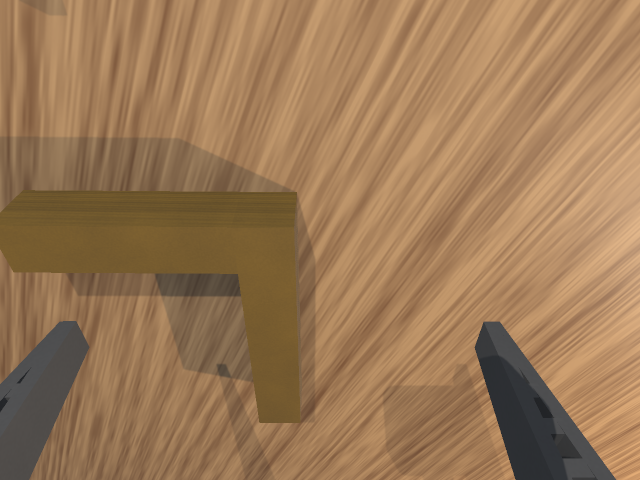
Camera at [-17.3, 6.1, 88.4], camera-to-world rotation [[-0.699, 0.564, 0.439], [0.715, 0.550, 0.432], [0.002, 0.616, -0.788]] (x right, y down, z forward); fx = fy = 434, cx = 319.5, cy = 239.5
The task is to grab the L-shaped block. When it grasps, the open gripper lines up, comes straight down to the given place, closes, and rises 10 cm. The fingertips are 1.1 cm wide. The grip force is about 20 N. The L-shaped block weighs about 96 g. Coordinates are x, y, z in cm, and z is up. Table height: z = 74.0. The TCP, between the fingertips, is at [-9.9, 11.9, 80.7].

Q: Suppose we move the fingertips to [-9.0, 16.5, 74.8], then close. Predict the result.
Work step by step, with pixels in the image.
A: Open fingertips: [233, 286] and [481, 287]
Their height above the table: 0.8 cm
Way in: clear.
The fingers overlap it by 1.5 cm from their tips.
Width at the pads: 2.1 cm
Once gripped, the pads press on it head-on.
Weight: about 96 g
Center of mass: [223, 292], 2.1 cm horizontally from the middle of where it's gripped
The pads can hold that.
Answer: It's held firmly, and lifts cleanly.

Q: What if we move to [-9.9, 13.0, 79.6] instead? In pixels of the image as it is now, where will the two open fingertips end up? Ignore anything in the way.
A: [135, 324] and [490, 324]

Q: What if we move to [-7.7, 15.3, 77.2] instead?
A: [177, 330] and [452, 330]

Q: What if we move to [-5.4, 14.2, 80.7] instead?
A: [87, 426] and [403, 426]
